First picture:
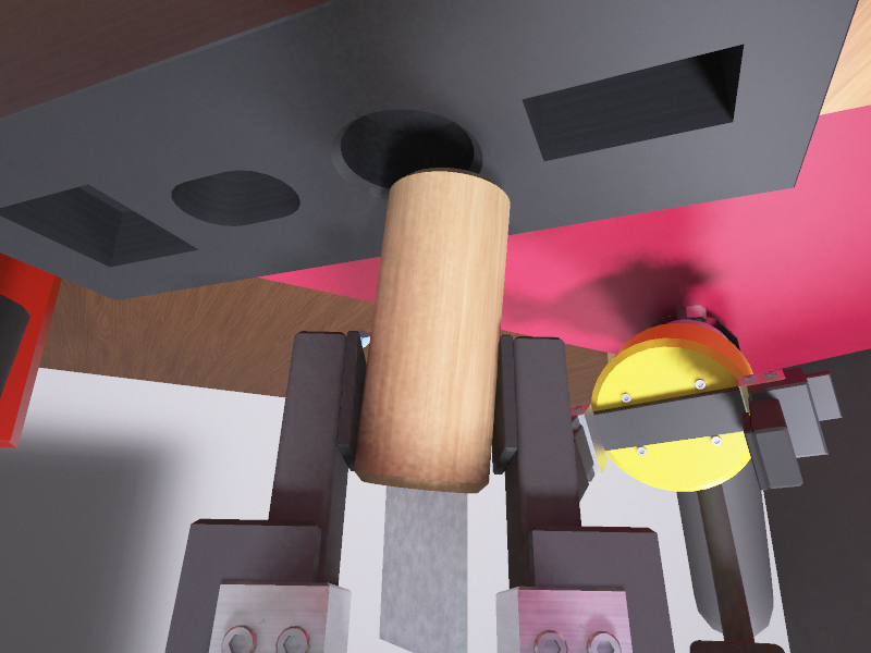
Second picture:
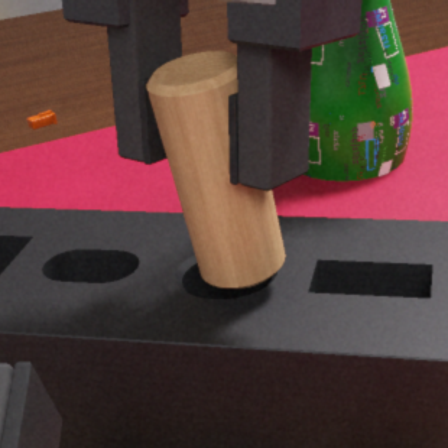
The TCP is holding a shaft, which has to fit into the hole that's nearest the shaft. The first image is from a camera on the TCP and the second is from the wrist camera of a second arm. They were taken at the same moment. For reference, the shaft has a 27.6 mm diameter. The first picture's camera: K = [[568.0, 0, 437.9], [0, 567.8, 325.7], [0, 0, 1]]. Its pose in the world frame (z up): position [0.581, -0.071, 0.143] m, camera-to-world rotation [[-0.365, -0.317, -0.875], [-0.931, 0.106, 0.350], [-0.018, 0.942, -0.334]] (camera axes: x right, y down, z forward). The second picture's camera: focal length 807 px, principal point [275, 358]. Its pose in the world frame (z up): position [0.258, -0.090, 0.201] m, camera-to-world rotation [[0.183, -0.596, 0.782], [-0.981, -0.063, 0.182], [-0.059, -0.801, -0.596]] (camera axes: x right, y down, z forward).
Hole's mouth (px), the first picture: [407, 161]
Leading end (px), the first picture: [450, 193]
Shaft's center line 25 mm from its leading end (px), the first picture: [439, 298]
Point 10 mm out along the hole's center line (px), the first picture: [405, 200]
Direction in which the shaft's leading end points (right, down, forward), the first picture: [0.10, -0.97, 0.23]
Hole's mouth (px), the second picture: [226, 271]
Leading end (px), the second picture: [243, 267]
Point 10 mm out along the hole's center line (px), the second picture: [223, 245]
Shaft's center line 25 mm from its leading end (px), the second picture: [226, 198]
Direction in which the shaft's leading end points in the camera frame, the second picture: [0.18, 0.76, 0.62]
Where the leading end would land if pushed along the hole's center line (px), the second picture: [245, 283]
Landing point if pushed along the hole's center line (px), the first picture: [450, 171]
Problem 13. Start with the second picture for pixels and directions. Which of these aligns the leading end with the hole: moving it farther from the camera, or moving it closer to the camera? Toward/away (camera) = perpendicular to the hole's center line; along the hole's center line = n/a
Farther
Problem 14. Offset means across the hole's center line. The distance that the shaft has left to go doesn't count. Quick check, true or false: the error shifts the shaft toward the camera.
True
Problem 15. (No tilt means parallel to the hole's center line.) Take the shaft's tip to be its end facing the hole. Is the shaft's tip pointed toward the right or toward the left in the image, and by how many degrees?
Toward the right, 7°
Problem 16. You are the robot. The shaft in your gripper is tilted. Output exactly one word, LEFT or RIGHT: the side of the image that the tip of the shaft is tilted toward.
RIGHT
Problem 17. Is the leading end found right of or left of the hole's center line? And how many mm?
6 mm right
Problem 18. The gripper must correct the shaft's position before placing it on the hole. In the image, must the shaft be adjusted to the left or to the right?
To the left
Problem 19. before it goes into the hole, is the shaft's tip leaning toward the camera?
no
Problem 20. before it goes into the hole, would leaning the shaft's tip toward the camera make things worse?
no
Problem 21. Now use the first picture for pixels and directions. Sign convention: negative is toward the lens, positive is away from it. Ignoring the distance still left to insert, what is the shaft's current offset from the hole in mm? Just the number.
3
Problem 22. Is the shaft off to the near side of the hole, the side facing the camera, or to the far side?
far
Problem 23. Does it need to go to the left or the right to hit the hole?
left
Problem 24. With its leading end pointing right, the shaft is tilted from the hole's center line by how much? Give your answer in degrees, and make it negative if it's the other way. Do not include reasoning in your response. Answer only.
4
